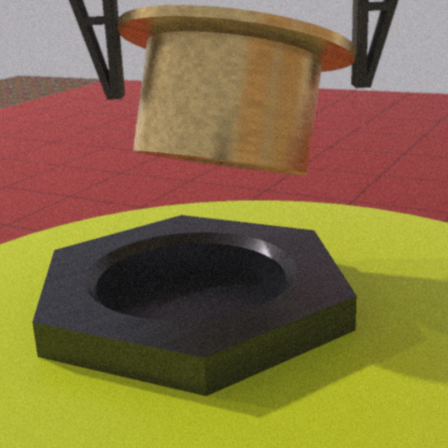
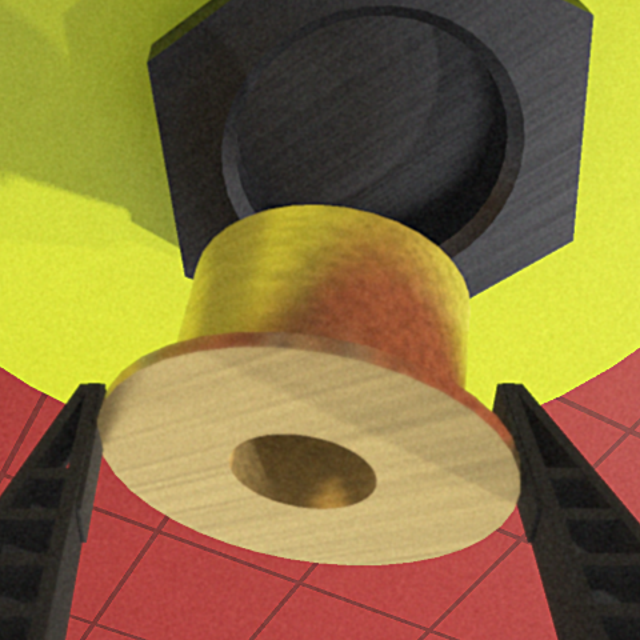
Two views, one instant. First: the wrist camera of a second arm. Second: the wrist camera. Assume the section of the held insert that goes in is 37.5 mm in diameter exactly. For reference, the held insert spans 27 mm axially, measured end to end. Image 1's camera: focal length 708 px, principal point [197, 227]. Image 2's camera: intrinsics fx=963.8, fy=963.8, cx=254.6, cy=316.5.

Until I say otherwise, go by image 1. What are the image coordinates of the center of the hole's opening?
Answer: [190, 270]
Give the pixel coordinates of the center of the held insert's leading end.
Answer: [219, 163]
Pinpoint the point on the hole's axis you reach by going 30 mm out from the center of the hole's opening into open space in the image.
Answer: [181, 129]
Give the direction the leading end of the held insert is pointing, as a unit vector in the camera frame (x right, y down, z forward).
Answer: [-0.13, 0.99, 0.06]
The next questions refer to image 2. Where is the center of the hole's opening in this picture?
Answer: [372, 156]
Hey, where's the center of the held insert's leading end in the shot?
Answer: [329, 302]
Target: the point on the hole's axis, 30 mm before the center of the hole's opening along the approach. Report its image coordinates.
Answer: [397, 264]
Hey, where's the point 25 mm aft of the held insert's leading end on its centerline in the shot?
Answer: [304, 462]
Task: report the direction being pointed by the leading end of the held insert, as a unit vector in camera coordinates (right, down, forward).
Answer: [0.17, -0.78, 0.60]
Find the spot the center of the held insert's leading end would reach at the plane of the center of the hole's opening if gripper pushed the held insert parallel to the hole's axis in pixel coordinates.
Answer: [321, 232]
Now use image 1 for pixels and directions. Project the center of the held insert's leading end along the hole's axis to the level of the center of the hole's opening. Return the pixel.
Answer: [223, 246]
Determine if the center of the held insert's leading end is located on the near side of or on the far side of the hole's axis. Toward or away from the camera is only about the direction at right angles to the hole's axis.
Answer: Far side
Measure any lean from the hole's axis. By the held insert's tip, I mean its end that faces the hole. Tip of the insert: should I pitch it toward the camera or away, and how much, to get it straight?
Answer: Away, 17.5°
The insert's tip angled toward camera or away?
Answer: toward
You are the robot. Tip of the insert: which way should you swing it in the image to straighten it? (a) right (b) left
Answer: a
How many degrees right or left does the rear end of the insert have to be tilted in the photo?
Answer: 10.6° left.
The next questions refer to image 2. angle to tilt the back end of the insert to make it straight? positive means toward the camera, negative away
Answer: +15.6°
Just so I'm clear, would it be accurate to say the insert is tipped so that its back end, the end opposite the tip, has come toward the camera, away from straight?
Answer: No
